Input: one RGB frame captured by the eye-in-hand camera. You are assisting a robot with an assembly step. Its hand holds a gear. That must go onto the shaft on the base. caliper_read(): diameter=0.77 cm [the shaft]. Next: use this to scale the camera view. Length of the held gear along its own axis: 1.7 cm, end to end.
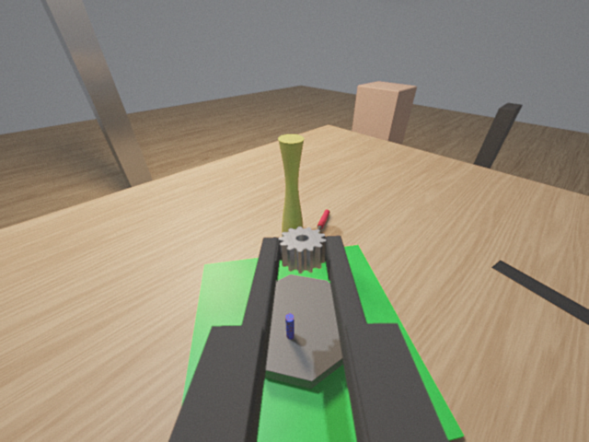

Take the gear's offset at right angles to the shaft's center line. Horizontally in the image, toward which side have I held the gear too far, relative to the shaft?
The right.

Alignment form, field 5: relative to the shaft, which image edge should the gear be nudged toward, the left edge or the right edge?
Left edge

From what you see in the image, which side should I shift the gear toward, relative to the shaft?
The left

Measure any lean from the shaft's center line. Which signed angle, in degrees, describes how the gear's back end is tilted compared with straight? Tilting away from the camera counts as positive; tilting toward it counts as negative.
+10°

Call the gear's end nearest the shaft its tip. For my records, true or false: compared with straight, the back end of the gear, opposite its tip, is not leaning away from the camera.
False

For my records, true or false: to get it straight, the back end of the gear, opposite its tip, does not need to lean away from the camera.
True

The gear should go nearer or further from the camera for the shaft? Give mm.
Nearer, 2.5 mm.

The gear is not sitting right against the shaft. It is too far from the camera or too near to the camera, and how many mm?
Too far from the camera, by 2.5 mm.

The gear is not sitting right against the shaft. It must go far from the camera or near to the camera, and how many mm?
Near to the camera, by 2.5 mm.
